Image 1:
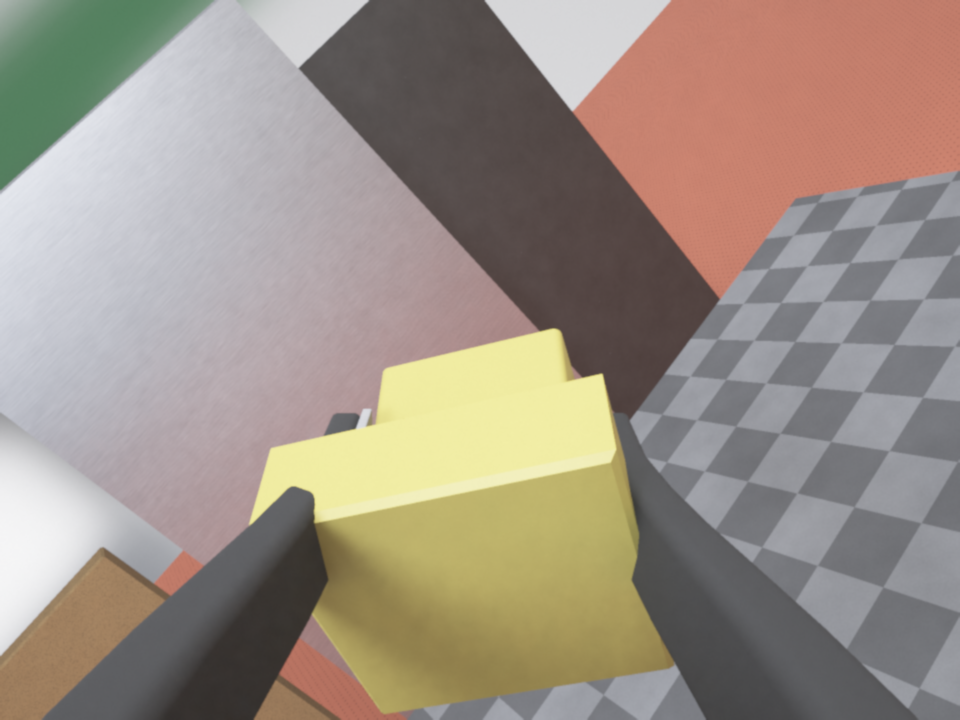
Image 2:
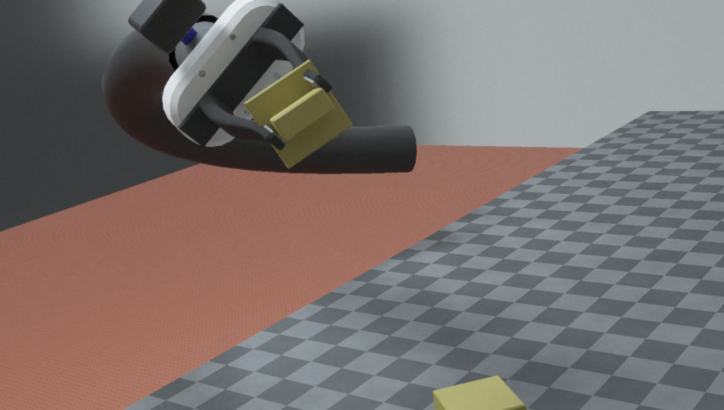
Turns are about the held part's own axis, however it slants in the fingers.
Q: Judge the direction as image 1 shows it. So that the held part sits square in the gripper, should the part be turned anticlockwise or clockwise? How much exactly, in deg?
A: 17° clockwise
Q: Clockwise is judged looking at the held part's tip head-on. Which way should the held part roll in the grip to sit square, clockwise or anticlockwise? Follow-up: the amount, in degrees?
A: 17° anticlockwise
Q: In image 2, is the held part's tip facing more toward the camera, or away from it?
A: Toward
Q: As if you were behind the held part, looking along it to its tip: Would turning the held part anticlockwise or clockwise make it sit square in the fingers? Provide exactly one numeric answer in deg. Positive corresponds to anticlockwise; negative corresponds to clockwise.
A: -17
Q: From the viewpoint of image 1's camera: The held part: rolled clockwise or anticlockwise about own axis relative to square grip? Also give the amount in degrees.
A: 17° anticlockwise
